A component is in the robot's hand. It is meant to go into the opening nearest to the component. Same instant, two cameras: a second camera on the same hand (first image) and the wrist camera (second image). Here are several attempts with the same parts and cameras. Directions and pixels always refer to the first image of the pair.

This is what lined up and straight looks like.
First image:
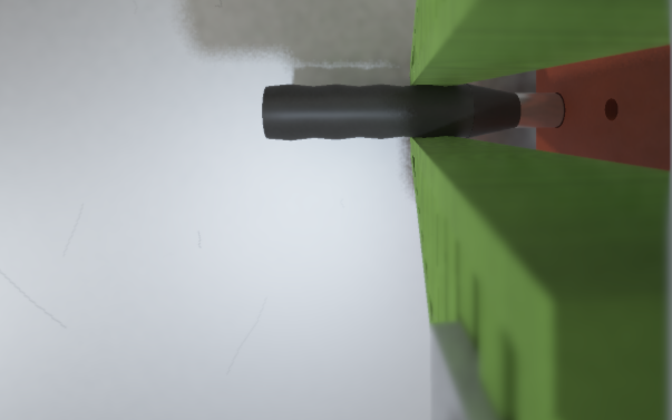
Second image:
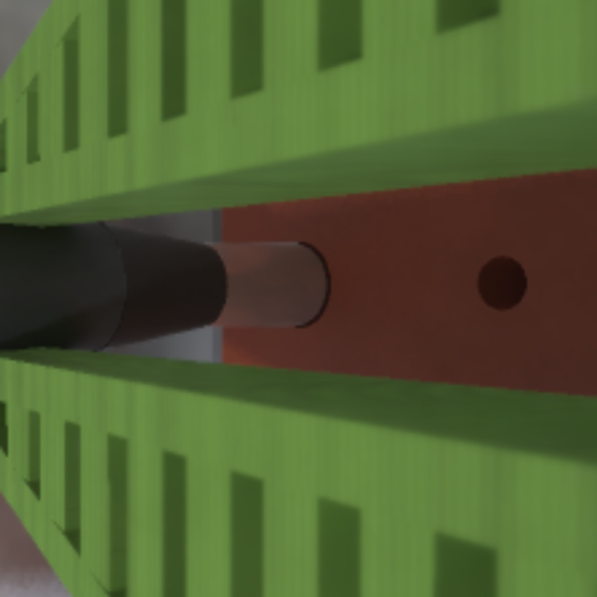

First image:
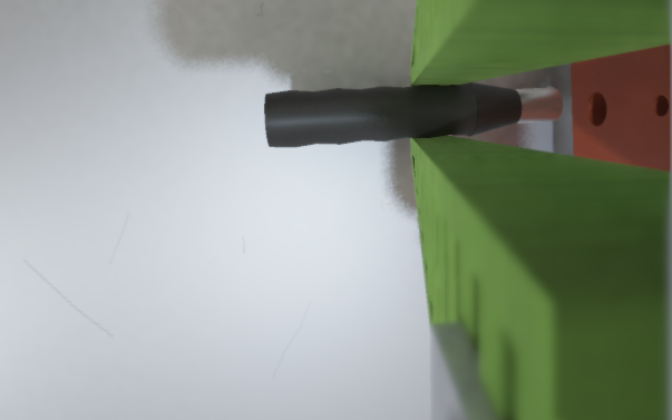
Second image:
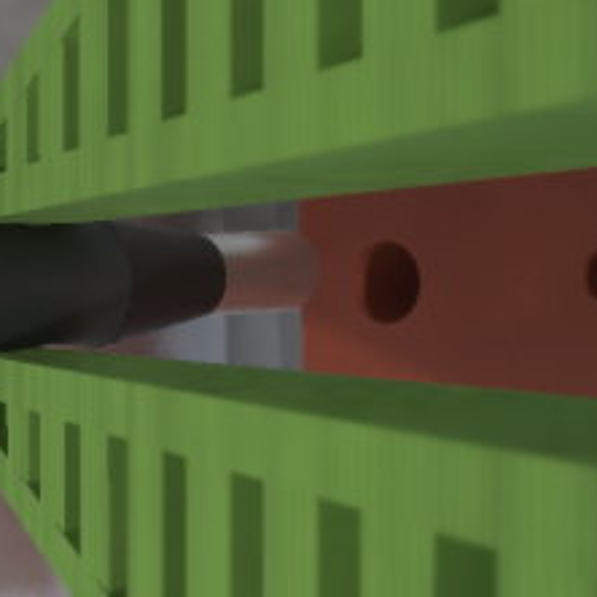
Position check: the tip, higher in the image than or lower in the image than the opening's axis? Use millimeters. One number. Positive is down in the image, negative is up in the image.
-1
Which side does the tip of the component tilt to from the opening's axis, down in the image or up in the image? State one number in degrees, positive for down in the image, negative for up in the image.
-2
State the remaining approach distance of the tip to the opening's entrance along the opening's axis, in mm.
10 mm

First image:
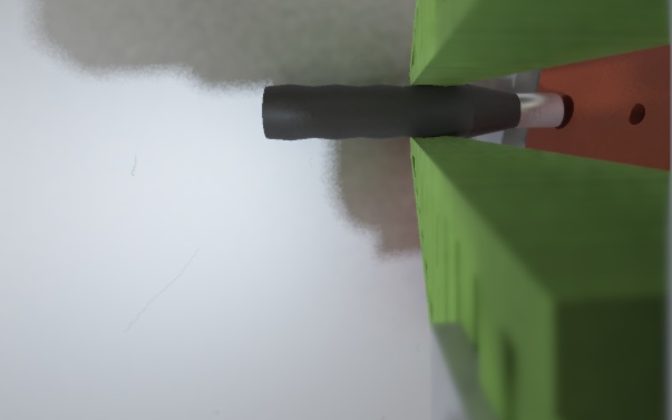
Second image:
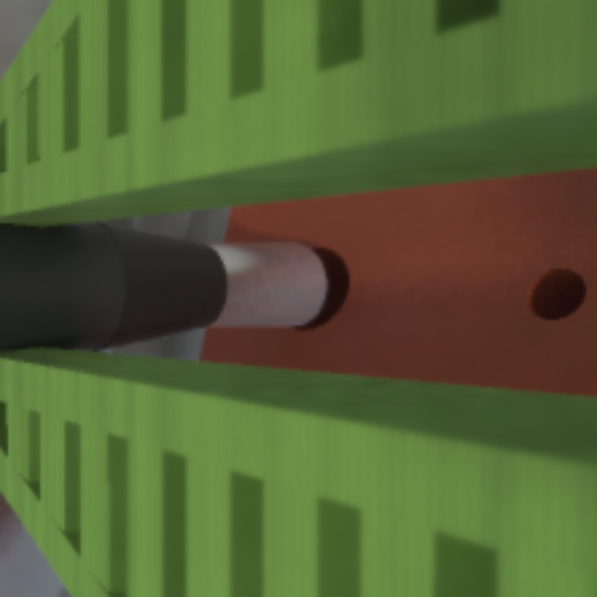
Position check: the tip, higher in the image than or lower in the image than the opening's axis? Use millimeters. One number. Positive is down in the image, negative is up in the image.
0
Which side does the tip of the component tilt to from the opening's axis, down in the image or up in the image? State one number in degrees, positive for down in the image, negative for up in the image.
-15
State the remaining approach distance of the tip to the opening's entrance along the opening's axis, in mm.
1 mm

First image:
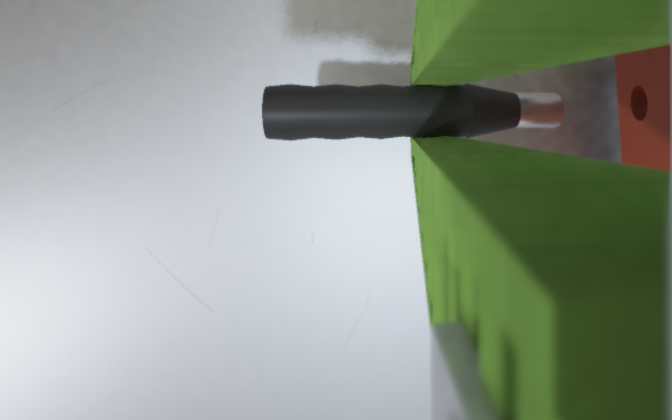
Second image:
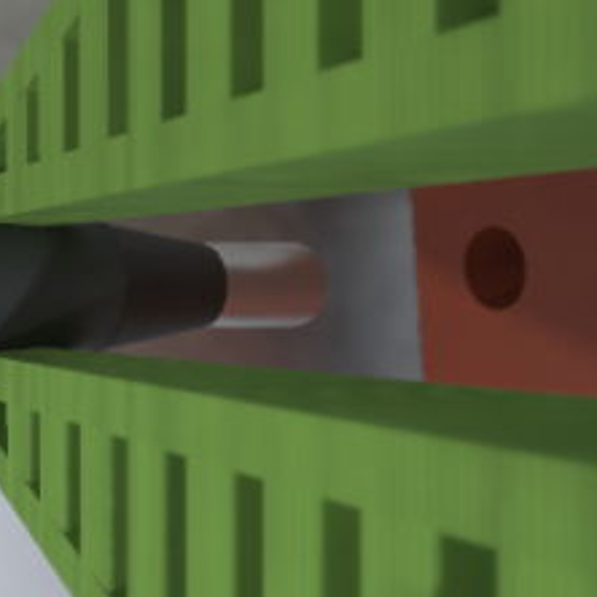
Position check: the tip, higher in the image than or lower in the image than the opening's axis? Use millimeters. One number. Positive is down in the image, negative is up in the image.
0
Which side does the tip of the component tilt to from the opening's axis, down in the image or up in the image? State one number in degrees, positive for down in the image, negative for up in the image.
4
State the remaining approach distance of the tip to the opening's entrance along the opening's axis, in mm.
19 mm

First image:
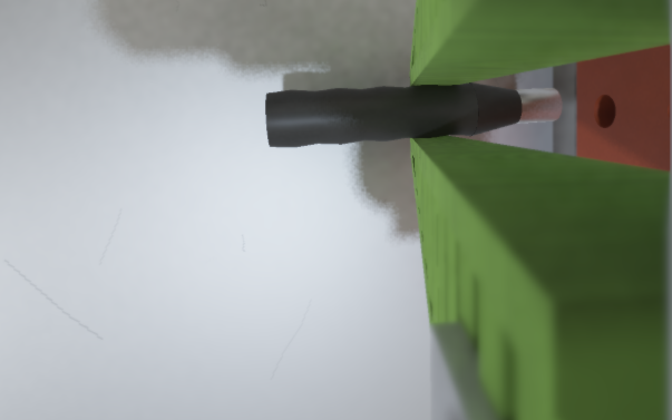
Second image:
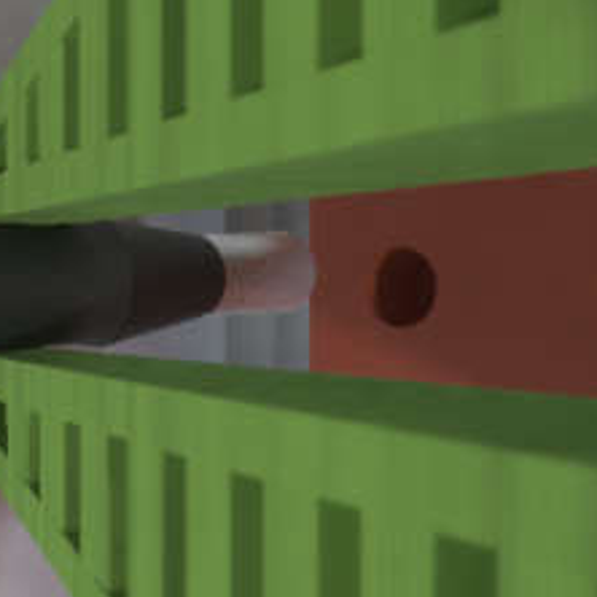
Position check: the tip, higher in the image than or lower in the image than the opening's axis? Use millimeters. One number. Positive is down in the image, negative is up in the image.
-2
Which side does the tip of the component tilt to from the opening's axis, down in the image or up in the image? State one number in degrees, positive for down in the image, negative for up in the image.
-3
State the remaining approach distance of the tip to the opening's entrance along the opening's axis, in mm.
13 mm
